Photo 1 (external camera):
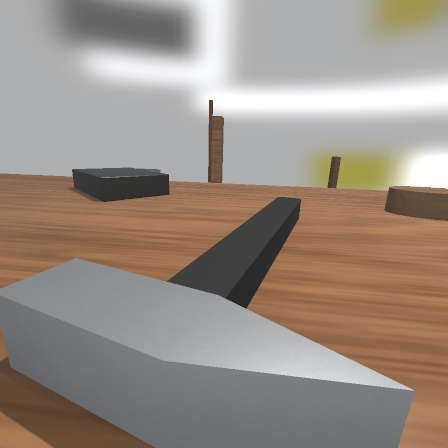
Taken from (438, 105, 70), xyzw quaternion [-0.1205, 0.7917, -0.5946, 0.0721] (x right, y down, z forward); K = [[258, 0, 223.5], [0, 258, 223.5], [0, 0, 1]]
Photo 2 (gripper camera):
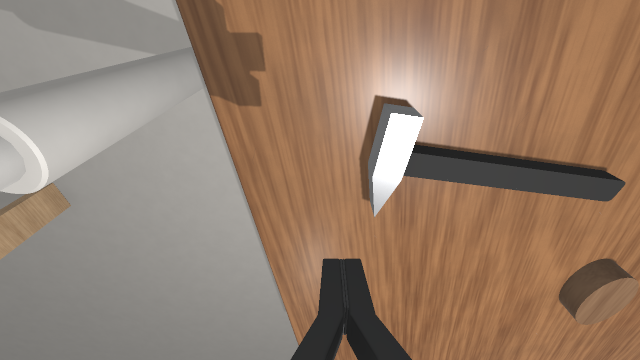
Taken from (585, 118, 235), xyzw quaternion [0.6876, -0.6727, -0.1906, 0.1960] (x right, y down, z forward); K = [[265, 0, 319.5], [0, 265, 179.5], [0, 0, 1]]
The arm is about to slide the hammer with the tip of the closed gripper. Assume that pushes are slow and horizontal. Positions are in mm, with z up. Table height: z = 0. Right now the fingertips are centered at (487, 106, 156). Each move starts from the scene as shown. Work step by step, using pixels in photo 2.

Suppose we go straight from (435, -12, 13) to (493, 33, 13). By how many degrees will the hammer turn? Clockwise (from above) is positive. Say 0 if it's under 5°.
Center of mass: (403, 157)
Path: (444, 192) to (412, 139)
Looking along the push, its line passes 14 mm right of the center of mass.
Pushing on the right turns it counterclockwise.
Answer: -42

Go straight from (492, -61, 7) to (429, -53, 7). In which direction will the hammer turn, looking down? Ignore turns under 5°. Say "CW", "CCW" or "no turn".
Center of mass: (403, 157)
Path: (510, 139) to (479, 194)
Looking along the push, its line passes 95 mm left of the center of mass.
Pushing on the left turns it clockwise.
Answer: CW

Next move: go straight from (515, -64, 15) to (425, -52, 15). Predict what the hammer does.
Center of mass: (403, 157)
Path: (530, 118) to (481, 202)
Looking along the push, its line passes 95 mm left of the center of mass.
Pushing on the left turns it clockwise.
Answer: It slides, and turns clockwise by about 30° (seen from above).
